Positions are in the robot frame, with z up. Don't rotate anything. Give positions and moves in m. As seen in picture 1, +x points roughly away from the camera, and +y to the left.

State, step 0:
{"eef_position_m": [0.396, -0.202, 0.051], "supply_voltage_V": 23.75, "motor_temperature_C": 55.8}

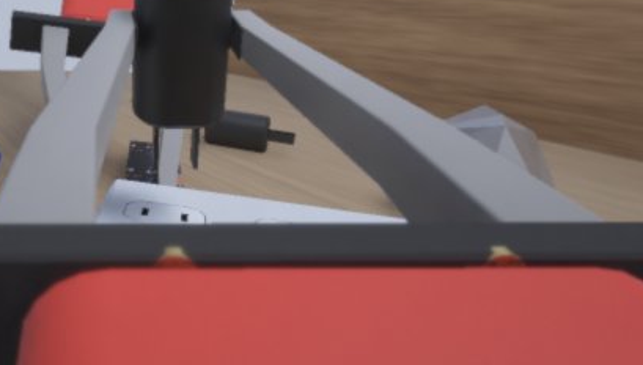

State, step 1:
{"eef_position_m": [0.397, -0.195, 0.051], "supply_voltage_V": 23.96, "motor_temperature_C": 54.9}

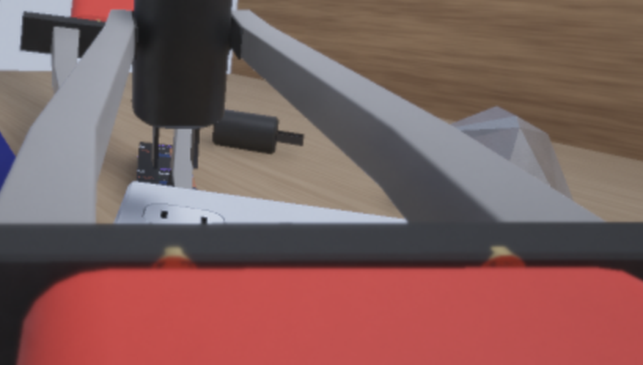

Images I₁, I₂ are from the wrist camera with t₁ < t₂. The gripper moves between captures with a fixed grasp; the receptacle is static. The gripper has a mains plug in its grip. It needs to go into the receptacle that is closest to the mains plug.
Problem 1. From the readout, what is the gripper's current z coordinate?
0.051
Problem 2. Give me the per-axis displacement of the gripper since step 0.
[0.001, 0.007, 0.000]
